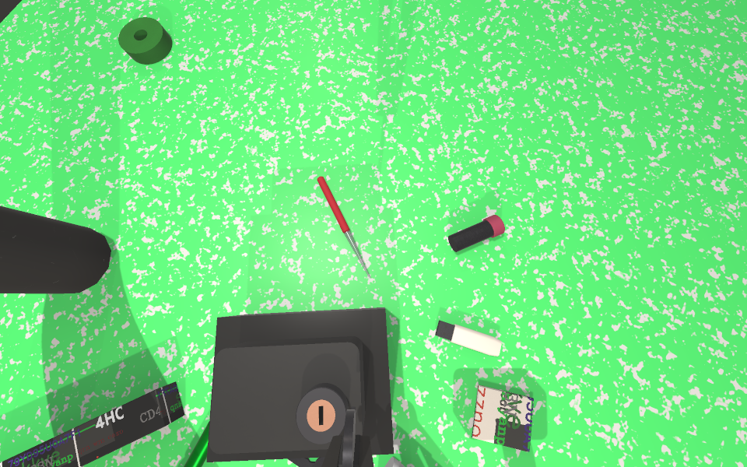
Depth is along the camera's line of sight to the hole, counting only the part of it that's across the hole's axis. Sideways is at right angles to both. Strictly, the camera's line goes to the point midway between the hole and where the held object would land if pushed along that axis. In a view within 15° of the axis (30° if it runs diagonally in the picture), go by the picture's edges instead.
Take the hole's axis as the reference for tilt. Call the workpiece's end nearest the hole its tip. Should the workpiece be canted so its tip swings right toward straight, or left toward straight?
Right

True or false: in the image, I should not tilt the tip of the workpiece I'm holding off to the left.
True

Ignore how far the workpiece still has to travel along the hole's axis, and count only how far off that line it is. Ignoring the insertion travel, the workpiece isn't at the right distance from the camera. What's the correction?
Move it farther from the camera.

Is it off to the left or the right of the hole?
right

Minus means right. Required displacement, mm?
14.8 mm
